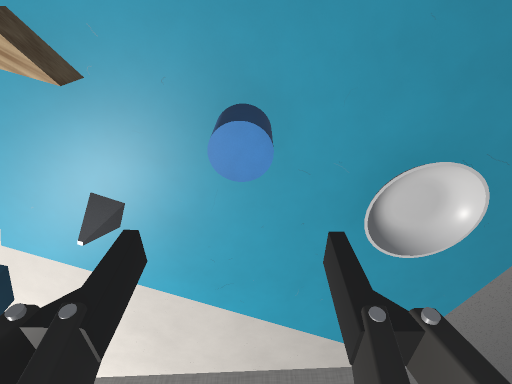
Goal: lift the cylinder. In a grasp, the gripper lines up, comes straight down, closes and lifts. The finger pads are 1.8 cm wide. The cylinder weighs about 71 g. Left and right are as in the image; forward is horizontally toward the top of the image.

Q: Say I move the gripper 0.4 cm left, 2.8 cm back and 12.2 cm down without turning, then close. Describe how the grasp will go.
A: It slips out as the fingers close.

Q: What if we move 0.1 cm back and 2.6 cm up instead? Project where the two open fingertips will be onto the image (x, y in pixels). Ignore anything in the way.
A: [118, 299] and [339, 301]

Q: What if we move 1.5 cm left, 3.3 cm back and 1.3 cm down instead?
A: [136, 274] and [283, 276]

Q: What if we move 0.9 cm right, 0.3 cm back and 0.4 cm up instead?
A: [161, 259] and [347, 260]

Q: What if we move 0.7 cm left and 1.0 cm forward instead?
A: [121, 228] and [311, 229]

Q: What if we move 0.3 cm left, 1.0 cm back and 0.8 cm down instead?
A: [146, 250] and [312, 251]

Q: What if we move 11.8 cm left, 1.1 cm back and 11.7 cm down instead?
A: [50, 154] and [146, 154]
